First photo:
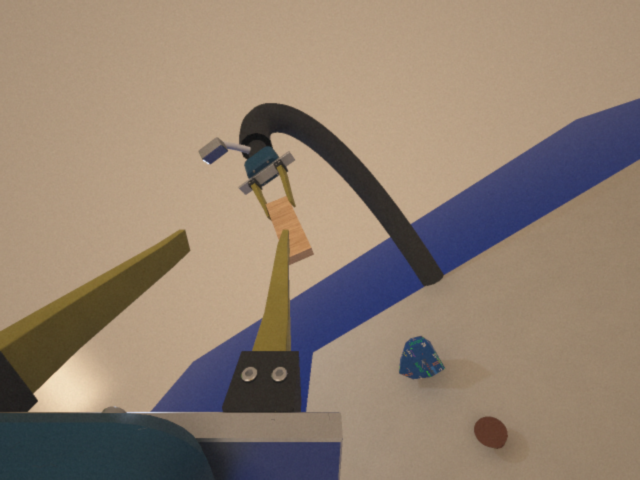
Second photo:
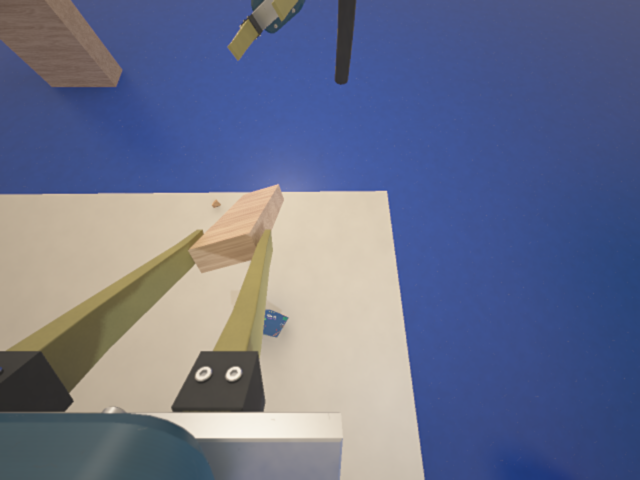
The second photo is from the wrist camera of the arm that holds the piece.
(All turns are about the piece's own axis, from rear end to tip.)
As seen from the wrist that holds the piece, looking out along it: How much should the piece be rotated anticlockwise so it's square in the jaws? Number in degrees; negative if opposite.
-16
